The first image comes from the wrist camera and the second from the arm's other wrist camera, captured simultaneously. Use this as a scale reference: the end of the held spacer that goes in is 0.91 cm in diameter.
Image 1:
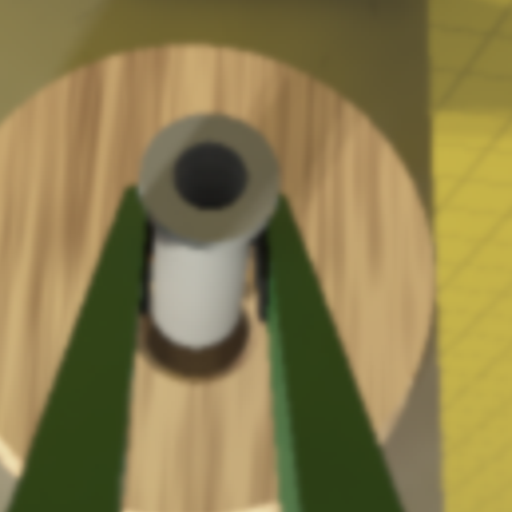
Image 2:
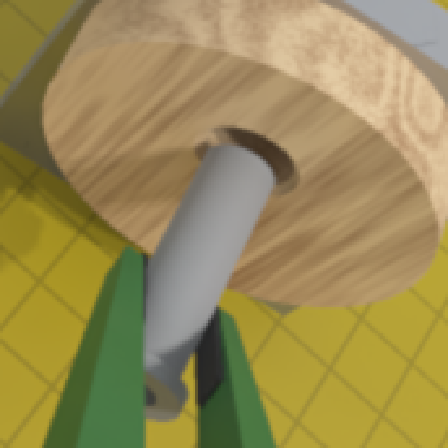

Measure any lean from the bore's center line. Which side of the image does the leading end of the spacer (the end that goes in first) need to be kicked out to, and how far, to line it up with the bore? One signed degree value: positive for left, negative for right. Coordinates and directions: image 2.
2.6°

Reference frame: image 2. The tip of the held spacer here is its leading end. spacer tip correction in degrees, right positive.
-2.6

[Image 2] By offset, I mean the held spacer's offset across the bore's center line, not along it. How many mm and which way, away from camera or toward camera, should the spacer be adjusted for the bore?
2 mm toward the camera.

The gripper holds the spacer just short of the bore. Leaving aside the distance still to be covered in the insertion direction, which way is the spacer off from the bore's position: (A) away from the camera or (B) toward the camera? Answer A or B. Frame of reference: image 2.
A
